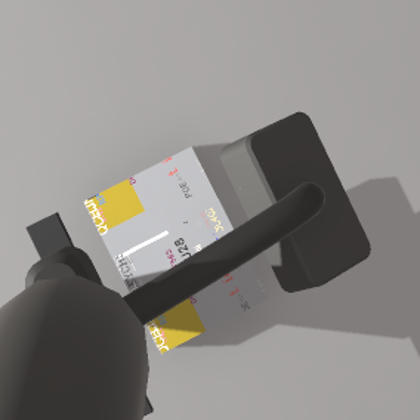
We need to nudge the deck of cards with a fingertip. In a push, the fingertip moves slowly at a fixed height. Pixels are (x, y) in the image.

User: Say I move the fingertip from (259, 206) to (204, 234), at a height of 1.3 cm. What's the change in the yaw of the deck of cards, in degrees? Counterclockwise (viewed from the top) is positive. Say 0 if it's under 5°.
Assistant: 0
